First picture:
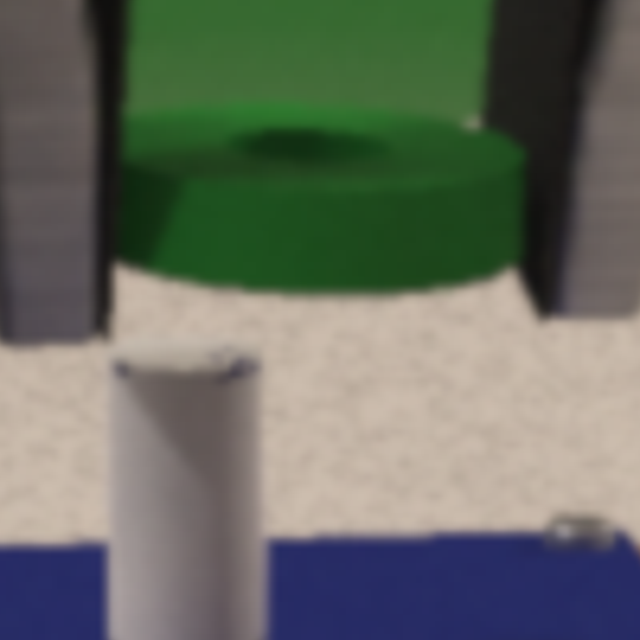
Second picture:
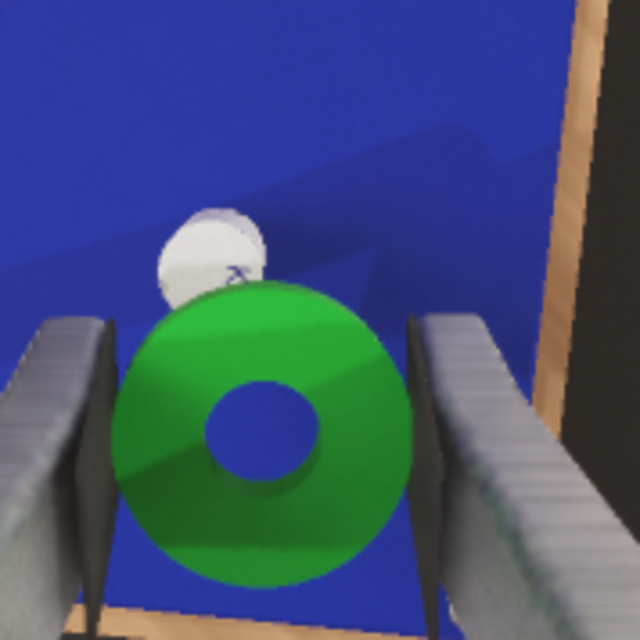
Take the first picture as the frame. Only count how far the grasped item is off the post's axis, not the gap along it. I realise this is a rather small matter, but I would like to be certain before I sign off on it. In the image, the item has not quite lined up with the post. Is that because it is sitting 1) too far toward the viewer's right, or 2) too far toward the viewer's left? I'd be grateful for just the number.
1

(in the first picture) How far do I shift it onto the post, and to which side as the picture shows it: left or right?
9.0 mm to the left

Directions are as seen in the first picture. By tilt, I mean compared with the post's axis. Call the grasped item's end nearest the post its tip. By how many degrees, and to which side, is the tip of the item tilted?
2° to the left

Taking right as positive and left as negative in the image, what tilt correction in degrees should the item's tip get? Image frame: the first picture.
2°

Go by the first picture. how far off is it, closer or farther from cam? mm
closer, 14.4 mm
